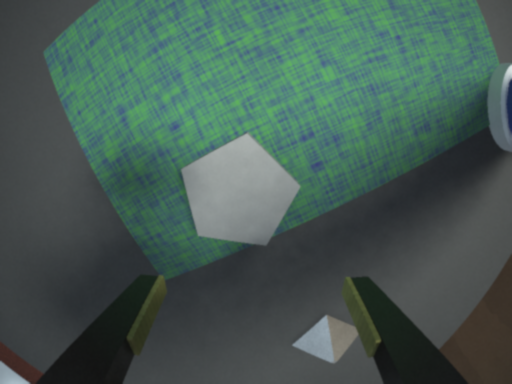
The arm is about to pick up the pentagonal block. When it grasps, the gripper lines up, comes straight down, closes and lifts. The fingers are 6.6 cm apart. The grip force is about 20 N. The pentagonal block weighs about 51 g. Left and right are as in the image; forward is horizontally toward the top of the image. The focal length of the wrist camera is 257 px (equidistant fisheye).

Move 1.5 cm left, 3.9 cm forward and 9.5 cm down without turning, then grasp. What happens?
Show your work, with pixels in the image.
Open fingertips: (184, 144) and (283, 144)
Their height above the table: 0.5 cm
Way in: clear.
The fingers overlap it by 0.8 cm from their tips.
They meet a corner or a slope.
That's too steep for friction to hold.
Answer: It slips out as the fingers close.

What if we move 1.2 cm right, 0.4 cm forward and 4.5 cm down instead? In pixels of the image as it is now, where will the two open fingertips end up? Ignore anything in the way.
(214, 224) and (340, 224)

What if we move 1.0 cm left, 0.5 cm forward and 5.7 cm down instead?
(179, 212) and (296, 214)

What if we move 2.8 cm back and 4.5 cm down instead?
(197, 274) and (312, 275)

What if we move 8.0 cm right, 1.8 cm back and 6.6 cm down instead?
(329, 241) and (414, 236)

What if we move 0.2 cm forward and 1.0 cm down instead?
(172, 265) and (336, 266)

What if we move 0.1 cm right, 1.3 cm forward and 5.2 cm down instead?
(194, 202) and (318, 203)

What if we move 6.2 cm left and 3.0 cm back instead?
(69, 314) and (188, 337)
